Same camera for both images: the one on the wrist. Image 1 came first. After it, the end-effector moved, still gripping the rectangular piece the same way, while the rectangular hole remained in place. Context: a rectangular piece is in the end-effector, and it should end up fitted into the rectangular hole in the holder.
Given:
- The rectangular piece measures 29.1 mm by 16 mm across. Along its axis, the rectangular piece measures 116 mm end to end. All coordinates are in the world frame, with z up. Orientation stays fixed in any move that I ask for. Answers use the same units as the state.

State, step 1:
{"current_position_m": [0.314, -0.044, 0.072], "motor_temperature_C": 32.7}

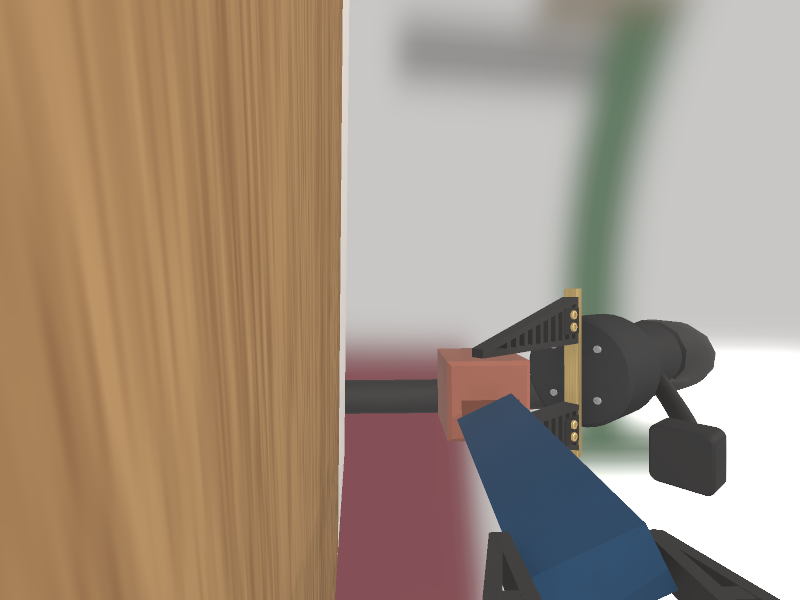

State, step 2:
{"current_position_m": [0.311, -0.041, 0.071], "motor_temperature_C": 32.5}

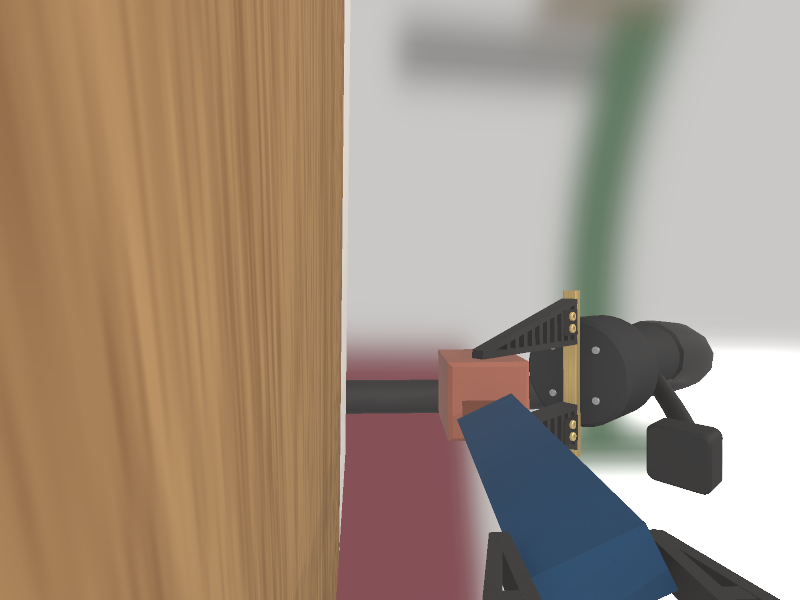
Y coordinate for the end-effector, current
-0.041 m
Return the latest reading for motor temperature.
32.5 C
